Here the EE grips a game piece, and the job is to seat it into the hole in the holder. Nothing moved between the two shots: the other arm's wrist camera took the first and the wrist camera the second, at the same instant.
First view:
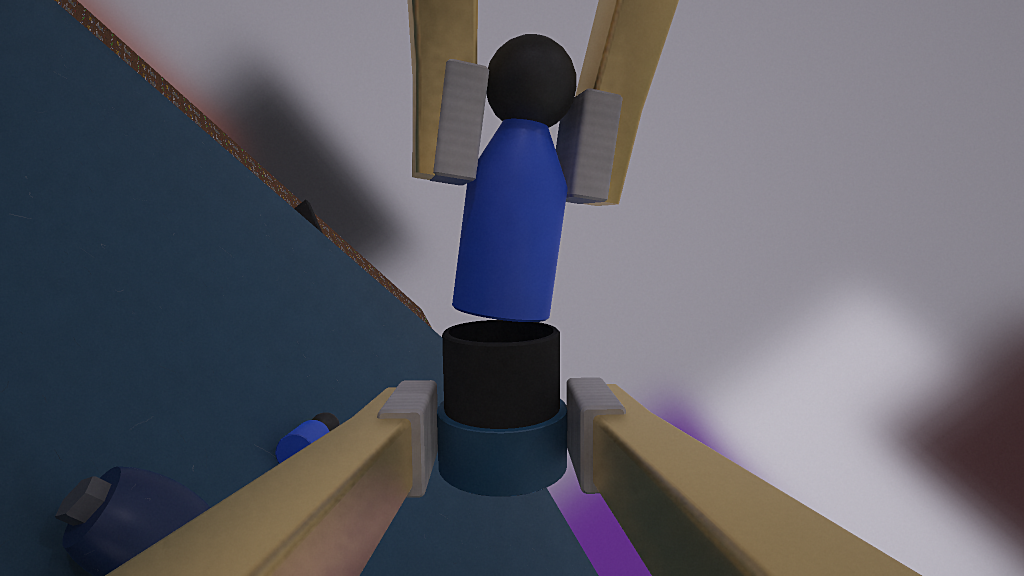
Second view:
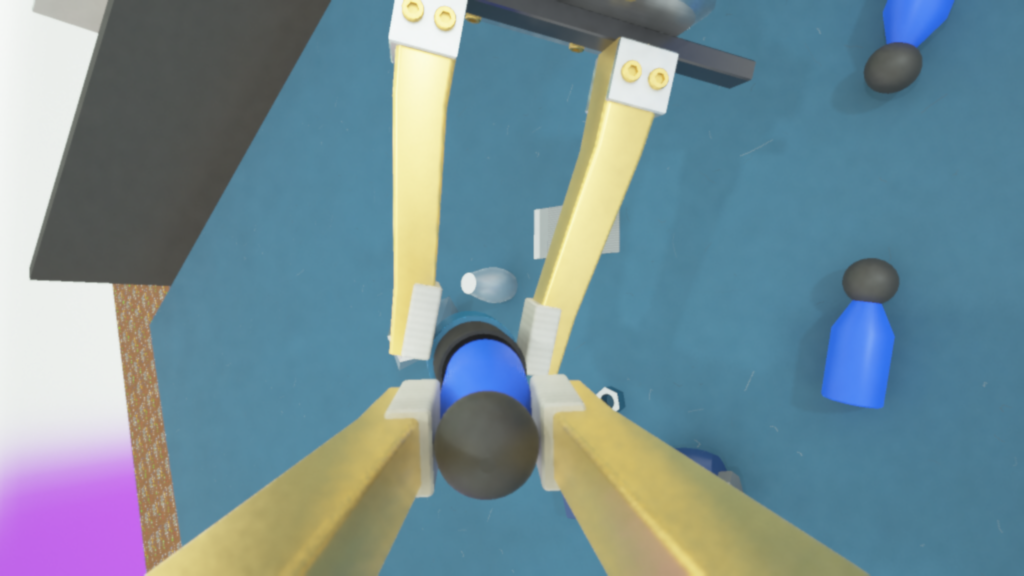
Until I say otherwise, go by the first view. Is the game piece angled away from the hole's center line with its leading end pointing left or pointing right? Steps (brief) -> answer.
Leading end at [500, 312]
50 mm back along its center line: [534, 57]
If it were straight, that would be at [497, 52]
The difference has a component of 37.3 px right
At about 5.23 px/mm, that's 37.3 / 5.23 = 7.1 mm
Its tail end leans asin(7.1 / 50) = 8° that way, so its leading end points left
So: Left
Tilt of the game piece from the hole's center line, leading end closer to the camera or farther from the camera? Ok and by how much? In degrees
Closer, 2 degrees
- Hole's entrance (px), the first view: [501, 330]
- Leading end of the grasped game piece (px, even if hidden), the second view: [485, 377]
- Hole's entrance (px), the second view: [482, 374]
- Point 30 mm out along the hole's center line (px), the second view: [504, 407]
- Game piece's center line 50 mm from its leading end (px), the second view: [487, 455]
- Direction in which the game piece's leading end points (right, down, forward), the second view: [-0.06, -0.08, 1.00]
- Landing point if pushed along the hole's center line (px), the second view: [483, 374]
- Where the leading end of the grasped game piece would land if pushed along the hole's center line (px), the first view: [500, 330]
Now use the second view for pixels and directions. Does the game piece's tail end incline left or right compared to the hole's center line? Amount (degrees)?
Left, 8 degrees
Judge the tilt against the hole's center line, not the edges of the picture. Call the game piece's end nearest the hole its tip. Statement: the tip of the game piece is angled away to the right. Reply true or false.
true
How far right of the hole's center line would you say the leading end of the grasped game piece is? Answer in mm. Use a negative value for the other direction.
0.1
